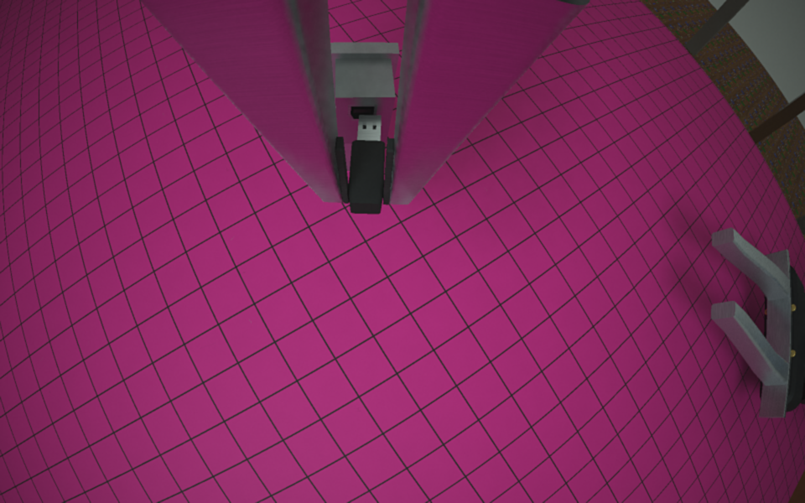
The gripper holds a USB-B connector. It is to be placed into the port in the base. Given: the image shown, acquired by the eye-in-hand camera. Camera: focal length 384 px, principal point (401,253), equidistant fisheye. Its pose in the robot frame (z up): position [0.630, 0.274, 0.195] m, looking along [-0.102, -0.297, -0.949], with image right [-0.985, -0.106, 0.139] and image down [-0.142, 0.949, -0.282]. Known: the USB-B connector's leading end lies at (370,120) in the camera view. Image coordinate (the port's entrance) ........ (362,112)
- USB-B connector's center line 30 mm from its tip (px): (366,193)
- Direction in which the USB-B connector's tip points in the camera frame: [0.01, -0.96, 0.29]
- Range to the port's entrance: 14.3 cm
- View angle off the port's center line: 53°
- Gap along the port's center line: 1.9 mm
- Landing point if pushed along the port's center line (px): (369,116)
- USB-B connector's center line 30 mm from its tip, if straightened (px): (375,193)
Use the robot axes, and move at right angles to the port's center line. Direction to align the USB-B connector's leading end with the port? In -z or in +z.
+z
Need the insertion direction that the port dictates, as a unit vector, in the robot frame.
[0.20, -0.98, 0.00]
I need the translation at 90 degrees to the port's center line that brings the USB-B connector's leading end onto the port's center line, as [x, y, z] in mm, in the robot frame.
[3.0, 0.6, 2.4]
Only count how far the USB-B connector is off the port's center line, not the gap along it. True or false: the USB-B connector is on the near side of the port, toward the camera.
False
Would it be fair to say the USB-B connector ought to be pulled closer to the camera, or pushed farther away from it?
pulled
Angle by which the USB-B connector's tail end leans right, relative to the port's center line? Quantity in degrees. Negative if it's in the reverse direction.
-6
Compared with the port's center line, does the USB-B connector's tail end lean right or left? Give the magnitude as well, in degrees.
Left, 6°
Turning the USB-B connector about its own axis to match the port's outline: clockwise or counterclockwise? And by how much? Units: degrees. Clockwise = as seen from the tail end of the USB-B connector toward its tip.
Clockwise, 4°
